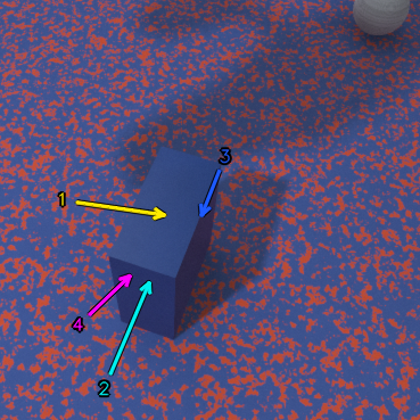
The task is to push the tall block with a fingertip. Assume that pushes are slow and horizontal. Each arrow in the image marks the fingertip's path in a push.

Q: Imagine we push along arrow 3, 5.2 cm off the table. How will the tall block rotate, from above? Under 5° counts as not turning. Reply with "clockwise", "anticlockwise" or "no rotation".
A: clockwise
